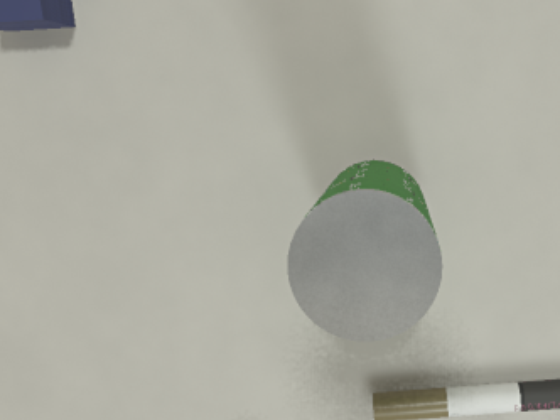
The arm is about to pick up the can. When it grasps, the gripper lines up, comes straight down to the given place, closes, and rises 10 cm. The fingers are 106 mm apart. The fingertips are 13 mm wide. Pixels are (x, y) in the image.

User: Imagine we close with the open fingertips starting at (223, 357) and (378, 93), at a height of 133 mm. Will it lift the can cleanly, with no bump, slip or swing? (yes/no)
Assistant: no
